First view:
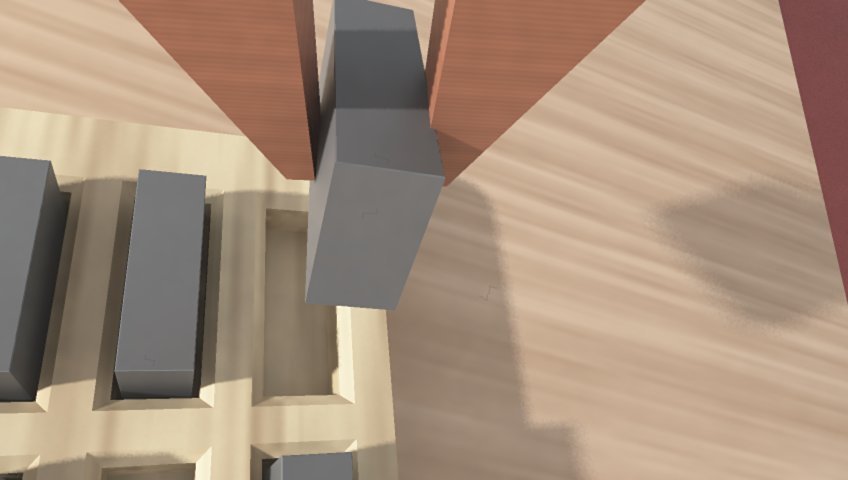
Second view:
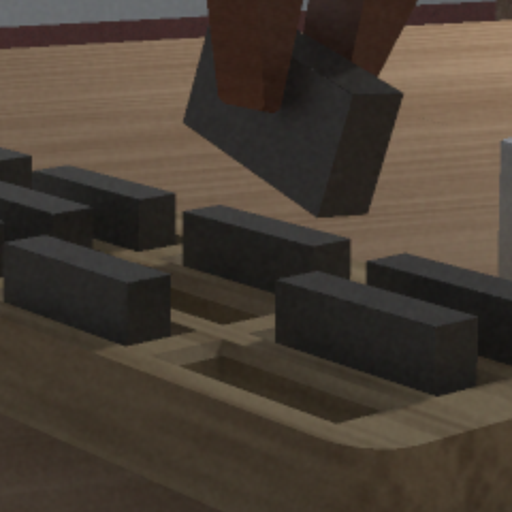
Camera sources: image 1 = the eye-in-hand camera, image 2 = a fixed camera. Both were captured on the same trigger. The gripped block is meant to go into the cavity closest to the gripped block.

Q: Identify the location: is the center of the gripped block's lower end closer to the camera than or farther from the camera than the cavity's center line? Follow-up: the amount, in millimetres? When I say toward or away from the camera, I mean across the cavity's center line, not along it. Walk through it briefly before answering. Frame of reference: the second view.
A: The second view: lower end at [271, 167], cavity at [275, 378]
The first view: lower end at [348, 207], cavity at [303, 292]
Let g be the gap along the axis, d the offset away from the second view's camera, and s the offset to the right in the second view
s ≈ -1.0 mm
In the second view it looks 32.2 mm out along the axis: 0.95 g + 0.3 d = 32.2
In the first view it looks 12.3 mm out along the axis: 0.4 g - 0.84 d + 0.36 s = 12.3
Solving: g = 33.6 mm, d = 0.9 mm
=> Farther, 0.9 mm
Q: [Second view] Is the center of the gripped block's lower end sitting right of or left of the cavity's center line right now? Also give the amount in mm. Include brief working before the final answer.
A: Lower end at [271, 167], cavity at [275, 378]
Gap along the axis ≈ 33.4 mm
Pushed straight in, it lands at [269, 376]
Its miss has a component of 6.5 px left
Scale that way ≈ 6.61 px/mm
Offset = 6.5 / 6.61 = 1.0 mm
=> Left, 1.0 mm
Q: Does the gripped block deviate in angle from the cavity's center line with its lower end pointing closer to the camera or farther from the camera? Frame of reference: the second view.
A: Farther
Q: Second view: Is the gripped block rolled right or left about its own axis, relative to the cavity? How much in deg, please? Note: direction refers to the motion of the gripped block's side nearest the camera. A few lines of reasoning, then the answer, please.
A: Across its lower end, its midline runs from [206, 122] to [342, 216]
Matched to the cavity, that would run from [200, 122] to [349, 216]
So it's rolled about 5° left
=> Left, 5°
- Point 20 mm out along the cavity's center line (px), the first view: [326, 243]
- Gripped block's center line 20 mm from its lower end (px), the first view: [381, 73]
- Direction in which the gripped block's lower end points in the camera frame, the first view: [-0.26, 0.68, 0.69]
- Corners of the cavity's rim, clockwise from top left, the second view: [167, 356], [222, 343], [393, 402], [335, 417]
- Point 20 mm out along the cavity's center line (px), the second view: [277, 253]
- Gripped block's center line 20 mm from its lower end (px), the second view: [304, 50]
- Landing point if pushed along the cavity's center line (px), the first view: [302, 300]
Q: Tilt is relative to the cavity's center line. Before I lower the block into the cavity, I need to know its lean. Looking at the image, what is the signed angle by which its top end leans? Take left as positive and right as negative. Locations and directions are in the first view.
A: 9°
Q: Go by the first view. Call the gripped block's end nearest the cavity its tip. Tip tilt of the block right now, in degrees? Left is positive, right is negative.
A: -9°
